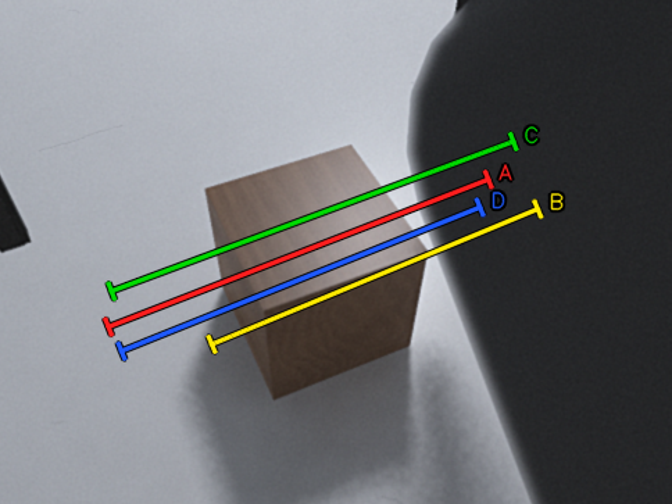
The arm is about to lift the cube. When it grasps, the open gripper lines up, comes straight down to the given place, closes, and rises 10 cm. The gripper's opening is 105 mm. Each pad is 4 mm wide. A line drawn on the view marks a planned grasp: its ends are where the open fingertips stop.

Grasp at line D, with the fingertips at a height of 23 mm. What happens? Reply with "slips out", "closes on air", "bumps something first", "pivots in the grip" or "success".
success
